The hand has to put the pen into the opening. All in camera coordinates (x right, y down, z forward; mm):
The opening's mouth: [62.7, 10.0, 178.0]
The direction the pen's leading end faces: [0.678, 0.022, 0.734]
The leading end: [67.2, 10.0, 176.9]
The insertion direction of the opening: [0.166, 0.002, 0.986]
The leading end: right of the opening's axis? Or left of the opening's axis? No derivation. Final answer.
Right
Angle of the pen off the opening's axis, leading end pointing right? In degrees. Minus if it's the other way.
33
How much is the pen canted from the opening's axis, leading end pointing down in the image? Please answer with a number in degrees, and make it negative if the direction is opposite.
1
